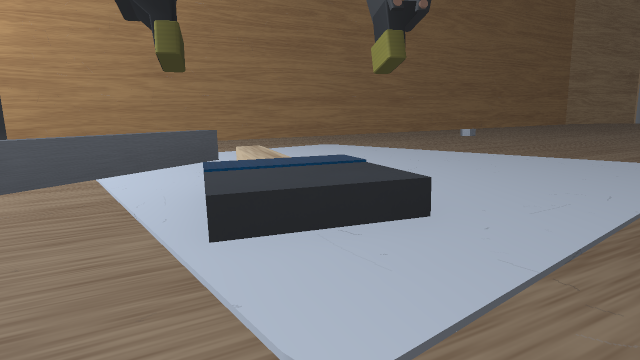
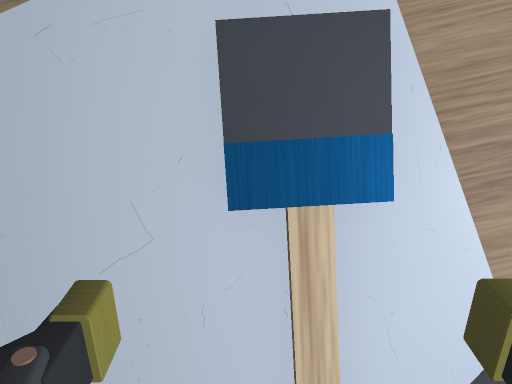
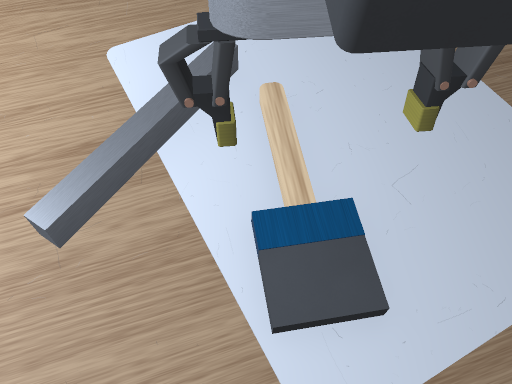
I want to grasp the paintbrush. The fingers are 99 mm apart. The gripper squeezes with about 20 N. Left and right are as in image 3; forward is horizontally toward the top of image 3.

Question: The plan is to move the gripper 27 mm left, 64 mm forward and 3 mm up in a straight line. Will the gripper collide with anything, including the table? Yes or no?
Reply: No
